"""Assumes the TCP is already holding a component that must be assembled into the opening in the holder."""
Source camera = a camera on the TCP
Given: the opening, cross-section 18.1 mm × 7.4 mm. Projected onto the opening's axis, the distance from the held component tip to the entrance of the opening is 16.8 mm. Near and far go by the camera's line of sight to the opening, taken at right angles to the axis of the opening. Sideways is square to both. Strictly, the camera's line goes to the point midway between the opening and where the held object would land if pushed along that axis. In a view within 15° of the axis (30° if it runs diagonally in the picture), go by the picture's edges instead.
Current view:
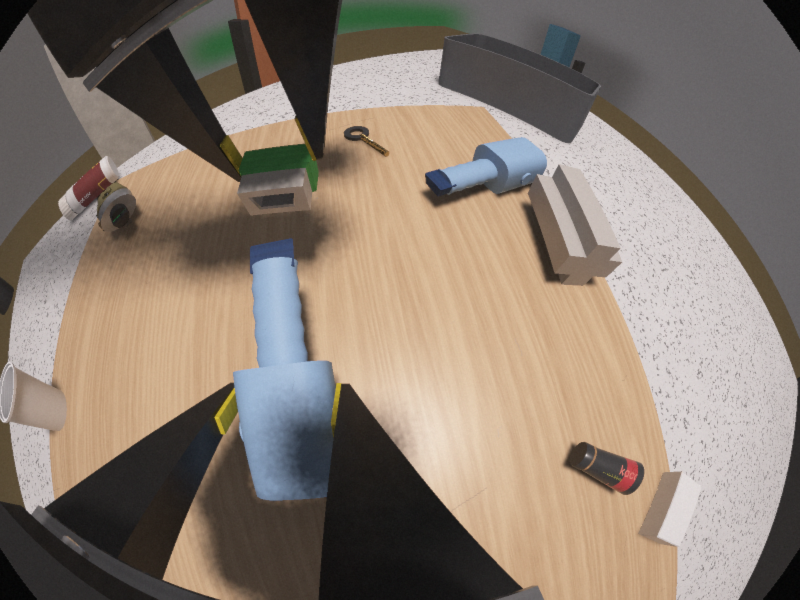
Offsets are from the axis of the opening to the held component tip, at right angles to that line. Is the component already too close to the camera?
No
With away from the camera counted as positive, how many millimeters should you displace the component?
-6 mm
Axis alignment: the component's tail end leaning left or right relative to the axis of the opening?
Right
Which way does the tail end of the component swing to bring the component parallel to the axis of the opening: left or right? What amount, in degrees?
Left, 8°
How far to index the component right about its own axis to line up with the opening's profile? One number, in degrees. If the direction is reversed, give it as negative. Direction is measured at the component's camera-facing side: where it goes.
-1
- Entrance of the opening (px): (274, 201)
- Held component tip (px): (273, 245)
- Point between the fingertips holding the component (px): (288, 391)
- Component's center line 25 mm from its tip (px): (276, 307)
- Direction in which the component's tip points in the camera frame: [-0.19, -0.95, 0.24]
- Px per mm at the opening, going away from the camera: 1.4
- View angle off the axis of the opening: 55°
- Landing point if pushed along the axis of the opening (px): (278, 210)
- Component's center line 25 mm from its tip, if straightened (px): (267, 307)
